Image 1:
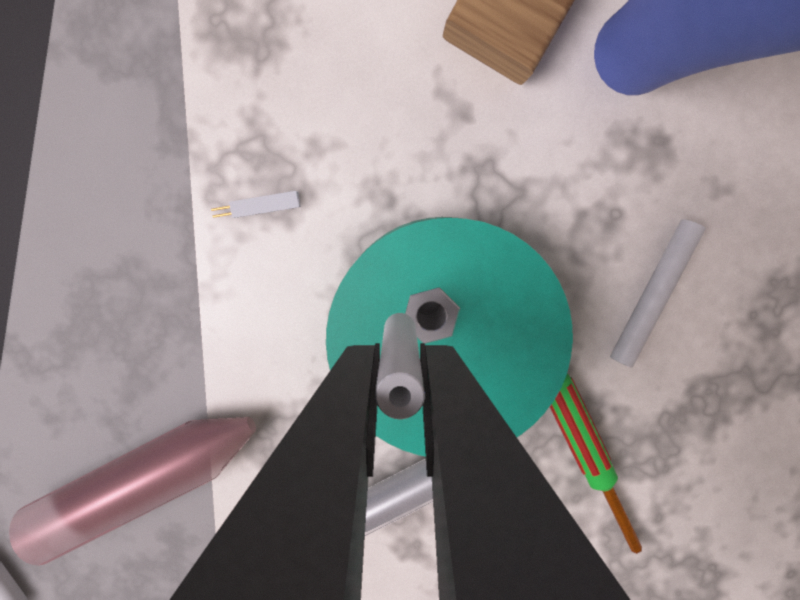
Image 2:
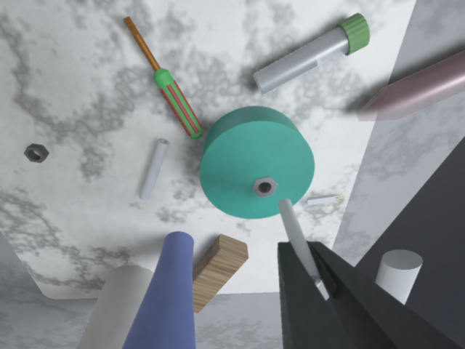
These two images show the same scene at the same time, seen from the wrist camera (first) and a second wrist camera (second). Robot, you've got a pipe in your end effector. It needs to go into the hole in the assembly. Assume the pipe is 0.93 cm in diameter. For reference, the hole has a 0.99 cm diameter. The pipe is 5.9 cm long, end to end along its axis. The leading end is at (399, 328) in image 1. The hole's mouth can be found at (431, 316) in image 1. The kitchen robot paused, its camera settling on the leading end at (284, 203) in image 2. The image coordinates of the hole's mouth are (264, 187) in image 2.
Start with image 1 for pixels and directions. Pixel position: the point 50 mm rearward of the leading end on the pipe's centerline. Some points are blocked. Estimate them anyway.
(399, 381)

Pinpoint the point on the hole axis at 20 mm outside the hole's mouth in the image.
(435, 329)

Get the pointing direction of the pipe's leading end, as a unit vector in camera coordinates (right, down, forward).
[0.00, -0.17, 0.99]

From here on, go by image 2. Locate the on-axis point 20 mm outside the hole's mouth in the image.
(269, 205)

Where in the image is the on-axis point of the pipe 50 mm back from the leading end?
(306, 266)

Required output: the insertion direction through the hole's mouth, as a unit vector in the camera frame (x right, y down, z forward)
[-0.05, -0.53, 0.84]

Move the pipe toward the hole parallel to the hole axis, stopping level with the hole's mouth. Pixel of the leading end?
(278, 187)

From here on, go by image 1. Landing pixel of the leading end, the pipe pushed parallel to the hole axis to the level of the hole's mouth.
(399, 315)

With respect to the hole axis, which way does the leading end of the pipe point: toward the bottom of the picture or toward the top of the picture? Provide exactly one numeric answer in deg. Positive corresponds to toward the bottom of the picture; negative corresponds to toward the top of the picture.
0

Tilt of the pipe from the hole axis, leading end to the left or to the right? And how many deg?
0°

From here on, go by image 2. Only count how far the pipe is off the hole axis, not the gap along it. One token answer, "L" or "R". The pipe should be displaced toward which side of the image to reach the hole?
L

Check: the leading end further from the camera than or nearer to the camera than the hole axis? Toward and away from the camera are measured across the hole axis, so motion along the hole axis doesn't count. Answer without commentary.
further
